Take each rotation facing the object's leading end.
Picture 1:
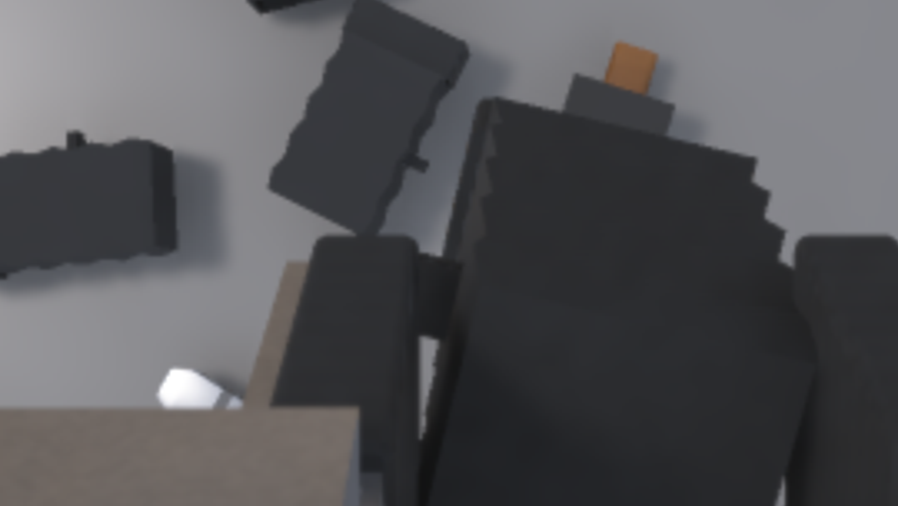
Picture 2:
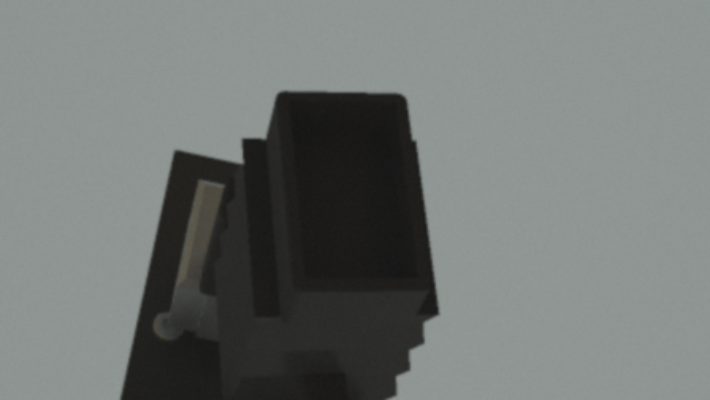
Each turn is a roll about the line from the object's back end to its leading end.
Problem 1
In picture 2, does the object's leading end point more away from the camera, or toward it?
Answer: toward

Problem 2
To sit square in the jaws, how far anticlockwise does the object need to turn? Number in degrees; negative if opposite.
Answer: -13

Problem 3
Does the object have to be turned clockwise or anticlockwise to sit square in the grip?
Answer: clockwise
